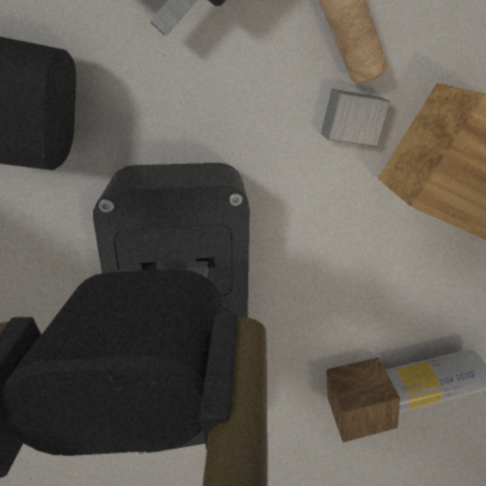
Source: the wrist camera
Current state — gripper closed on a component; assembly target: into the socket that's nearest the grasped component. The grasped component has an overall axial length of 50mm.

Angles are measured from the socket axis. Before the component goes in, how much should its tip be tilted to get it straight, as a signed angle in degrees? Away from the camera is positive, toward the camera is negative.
-2°

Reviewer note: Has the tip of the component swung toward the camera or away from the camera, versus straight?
The tip has swung 2° away from the camera.

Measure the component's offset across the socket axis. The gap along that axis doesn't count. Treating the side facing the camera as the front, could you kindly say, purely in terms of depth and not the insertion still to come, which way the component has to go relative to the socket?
Toward the back

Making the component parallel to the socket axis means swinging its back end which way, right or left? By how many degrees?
right, 8°

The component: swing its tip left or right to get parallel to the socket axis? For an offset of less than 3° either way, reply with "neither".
left

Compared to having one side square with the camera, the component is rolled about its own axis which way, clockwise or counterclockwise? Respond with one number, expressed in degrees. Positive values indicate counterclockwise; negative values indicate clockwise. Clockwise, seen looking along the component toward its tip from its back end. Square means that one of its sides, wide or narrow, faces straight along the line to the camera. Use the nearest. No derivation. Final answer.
25

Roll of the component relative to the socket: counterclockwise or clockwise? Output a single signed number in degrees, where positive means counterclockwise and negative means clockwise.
3

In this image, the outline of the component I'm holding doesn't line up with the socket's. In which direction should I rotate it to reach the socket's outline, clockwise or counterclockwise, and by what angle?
Clockwise, 3°.

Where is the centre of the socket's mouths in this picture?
(176, 265)

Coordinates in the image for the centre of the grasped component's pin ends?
(165, 267)

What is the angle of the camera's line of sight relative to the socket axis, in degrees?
37°

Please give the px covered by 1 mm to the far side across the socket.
2.1

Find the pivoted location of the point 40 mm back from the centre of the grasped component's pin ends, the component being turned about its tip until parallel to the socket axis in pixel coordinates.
(148, 376)

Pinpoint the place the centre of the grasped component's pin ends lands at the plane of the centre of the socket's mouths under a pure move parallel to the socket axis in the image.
(169, 242)

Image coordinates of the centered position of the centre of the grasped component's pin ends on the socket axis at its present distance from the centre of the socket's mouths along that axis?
(173, 292)
